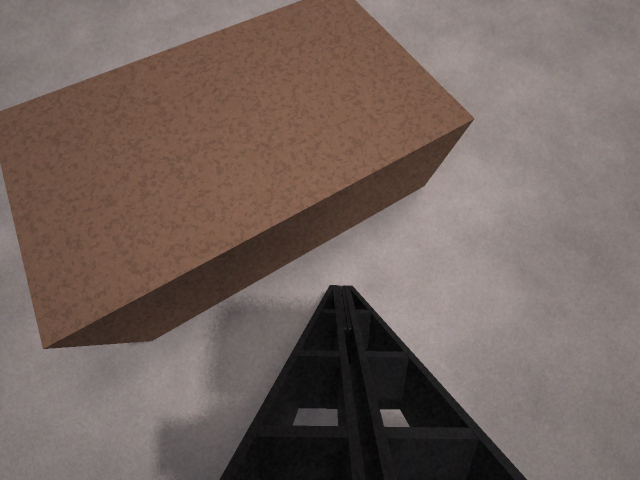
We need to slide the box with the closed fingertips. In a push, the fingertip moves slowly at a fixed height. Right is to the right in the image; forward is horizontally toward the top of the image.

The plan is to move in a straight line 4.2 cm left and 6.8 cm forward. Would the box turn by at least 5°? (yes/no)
no

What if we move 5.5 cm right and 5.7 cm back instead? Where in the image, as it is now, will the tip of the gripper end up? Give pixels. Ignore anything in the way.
[485, 451]

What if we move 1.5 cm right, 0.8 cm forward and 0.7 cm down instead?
[367, 284]

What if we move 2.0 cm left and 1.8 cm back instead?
[295, 342]

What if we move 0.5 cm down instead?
[339, 301]
